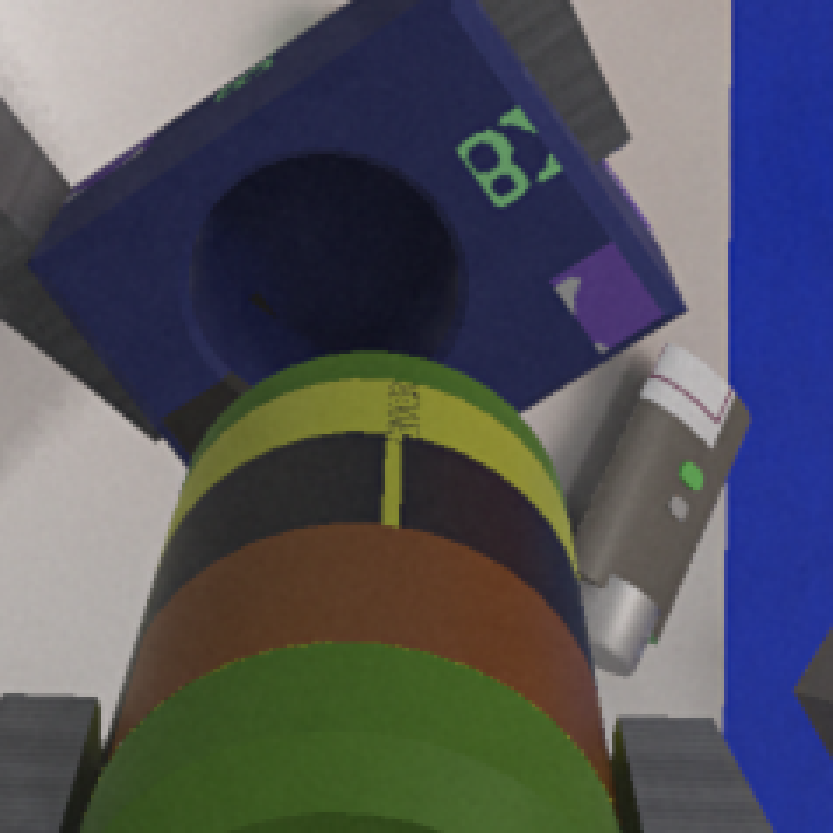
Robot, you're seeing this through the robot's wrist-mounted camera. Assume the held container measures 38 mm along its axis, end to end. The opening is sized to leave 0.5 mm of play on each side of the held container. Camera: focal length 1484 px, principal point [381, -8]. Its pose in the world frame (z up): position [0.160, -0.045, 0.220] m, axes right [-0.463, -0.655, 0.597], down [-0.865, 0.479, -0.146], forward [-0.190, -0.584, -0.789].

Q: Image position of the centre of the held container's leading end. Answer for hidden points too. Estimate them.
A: [373, 515]
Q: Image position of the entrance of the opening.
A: [323, 286]
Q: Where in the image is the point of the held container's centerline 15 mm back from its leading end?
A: [364, 666]
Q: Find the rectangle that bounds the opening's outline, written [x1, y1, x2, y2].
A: [187, 157, 459, 410]
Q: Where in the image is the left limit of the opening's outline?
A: [188, 276]
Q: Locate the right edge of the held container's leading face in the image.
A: [533, 528]
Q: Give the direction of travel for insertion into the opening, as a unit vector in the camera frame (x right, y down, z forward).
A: [0.01, -0.22, 0.98]
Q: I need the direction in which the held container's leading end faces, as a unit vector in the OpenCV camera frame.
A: [0.03, -0.21, 0.98]
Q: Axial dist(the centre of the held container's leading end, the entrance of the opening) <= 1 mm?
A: No
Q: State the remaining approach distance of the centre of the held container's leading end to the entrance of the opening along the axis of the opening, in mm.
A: 45 mm
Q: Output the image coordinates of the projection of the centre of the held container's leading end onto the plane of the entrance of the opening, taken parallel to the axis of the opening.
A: [381, 245]
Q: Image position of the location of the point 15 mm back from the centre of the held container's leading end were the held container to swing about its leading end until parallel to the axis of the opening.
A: [368, 668]
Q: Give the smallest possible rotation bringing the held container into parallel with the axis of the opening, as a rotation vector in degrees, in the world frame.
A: [1, -1, 1]
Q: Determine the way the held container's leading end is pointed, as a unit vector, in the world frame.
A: [-0.01, -0.69, -0.72]
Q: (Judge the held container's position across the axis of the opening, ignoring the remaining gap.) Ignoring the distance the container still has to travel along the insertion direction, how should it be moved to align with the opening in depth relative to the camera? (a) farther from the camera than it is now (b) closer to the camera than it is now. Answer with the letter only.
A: a
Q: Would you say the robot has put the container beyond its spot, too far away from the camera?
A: No
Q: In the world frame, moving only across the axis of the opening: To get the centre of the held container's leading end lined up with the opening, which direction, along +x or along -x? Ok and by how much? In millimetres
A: 1 mm -x
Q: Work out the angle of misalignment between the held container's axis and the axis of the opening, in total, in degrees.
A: 1
